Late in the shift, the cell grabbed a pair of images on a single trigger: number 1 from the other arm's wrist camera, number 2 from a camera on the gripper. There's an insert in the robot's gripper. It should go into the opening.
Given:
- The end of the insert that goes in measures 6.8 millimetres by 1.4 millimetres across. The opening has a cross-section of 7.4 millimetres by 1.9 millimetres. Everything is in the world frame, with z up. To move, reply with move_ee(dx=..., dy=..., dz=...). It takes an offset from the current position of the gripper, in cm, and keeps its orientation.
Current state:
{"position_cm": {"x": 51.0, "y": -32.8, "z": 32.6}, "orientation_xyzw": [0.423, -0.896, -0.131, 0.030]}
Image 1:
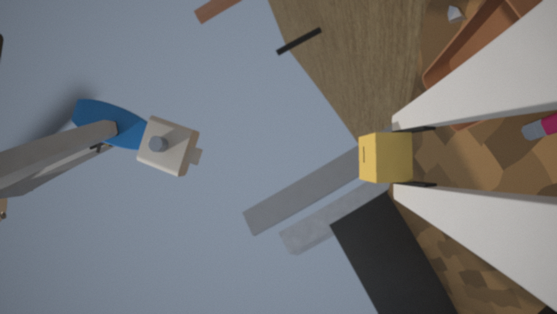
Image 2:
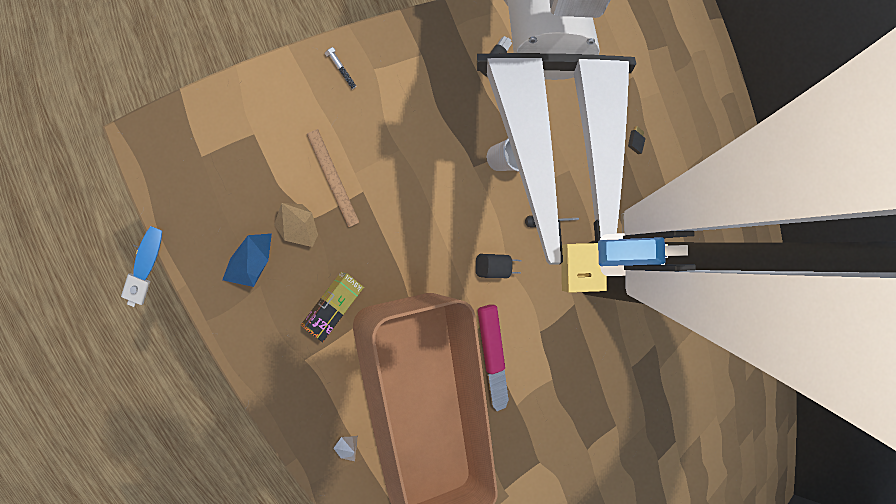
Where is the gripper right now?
{"x": 51.0, "y": -32.8, "z": 32.6}
